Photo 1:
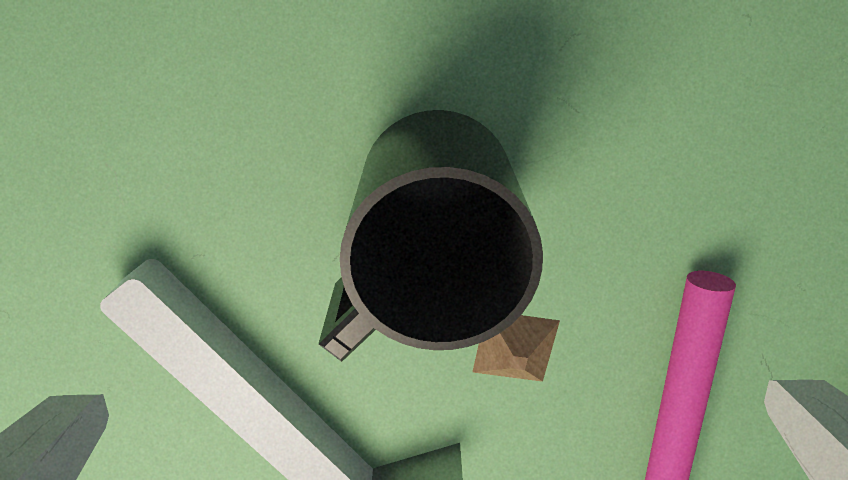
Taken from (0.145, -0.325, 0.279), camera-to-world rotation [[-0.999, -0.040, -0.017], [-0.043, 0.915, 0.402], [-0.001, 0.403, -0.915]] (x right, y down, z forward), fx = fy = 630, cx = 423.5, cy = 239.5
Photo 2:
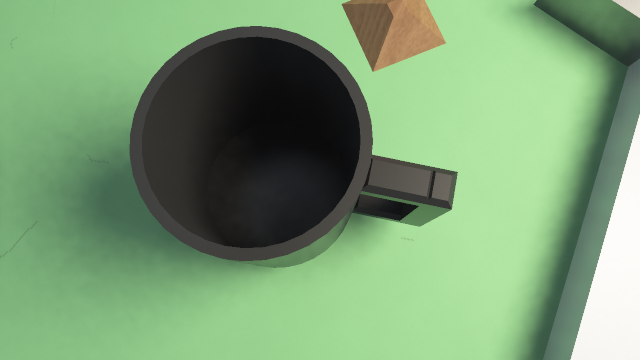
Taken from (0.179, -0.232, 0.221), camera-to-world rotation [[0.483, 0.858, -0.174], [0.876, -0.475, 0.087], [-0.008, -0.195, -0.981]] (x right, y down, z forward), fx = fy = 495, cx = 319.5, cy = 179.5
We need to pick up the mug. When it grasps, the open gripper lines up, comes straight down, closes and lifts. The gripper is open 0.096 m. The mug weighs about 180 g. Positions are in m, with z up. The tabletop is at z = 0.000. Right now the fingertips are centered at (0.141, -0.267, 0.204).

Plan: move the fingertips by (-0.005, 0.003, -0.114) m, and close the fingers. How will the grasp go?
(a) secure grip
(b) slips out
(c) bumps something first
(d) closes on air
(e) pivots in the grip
d

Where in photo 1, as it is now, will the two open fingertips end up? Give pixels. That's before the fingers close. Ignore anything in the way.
(292, 179) and (600, 172)

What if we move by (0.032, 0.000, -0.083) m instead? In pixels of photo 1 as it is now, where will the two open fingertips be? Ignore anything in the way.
(128, 199) and (489, 190)

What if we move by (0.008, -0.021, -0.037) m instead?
(135, 182) and (652, 169)

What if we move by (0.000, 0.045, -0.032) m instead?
(205, 475) and (640, 466)

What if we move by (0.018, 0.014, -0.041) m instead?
(122, 329) and (570, 319)

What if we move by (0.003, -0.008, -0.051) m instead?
(196, 221) and (644, 211)

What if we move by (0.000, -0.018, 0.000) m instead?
(84, 294) and (802, 278)
